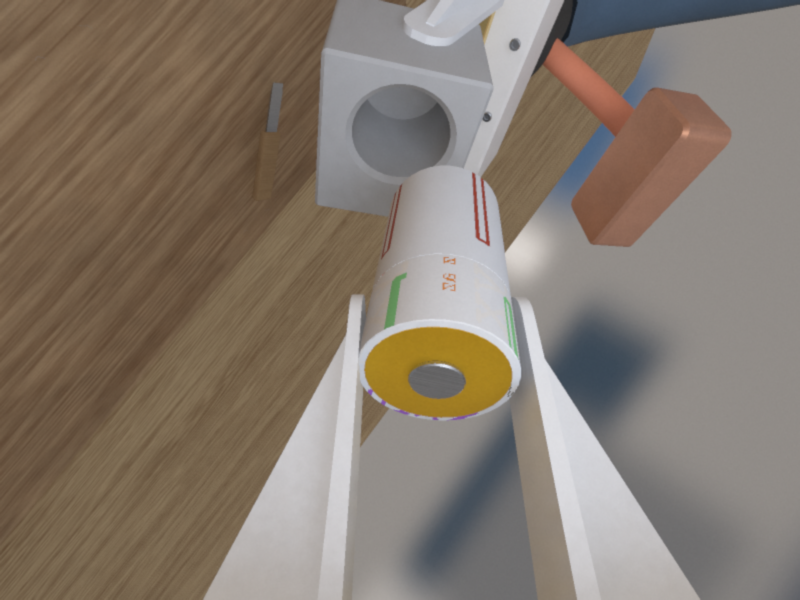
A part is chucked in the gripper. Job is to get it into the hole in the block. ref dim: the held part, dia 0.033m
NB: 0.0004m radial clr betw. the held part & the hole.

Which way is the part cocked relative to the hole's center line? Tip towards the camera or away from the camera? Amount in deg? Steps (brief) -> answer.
Tip at (443, 215)
50 mm back along its center line: (438, 337)
If it were straight, that would be at (451, 360)
The difference has a component of 20.0 px towards the camera
At about 2.19 px/mm, that's 20.0 / 2.19 = 9.1 mm
Its tail end leans asin(9.1 / 50) = 10° that way, so its tip points away from the camera
Final answer: Away, 10 degrees

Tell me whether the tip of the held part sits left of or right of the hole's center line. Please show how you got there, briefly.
Tip at (443, 215), hole at (400, 139)
Gap along the axis ≈ 30.9 mm
Pushed straight in, it lands at (440, 155)
Its miss has a component of 39.0 px right
Scale that way ≈ 2.9 px/mm
Offset = 39.0 / 2.9 = 13.4 mm
Final answer: Right

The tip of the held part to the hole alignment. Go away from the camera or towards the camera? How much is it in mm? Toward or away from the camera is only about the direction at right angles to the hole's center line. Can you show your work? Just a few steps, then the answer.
Tip at (443, 215), hole at (400, 139)
Gap along the axis ≈ 30.9 mm
Pushed straight in, it lands at (440, 155)
Its miss has a component of 16.8 px away from the camera
Scale that way ≈ 2.56 px/mm
Offset = 16.8 / 2.56 = 6.6 mm
Final answer: Towards, 6.6 mm

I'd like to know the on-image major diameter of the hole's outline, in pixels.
99 px

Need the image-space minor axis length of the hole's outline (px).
89 px

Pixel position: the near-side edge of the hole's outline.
(398, 90)

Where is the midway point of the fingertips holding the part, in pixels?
(436, 303)
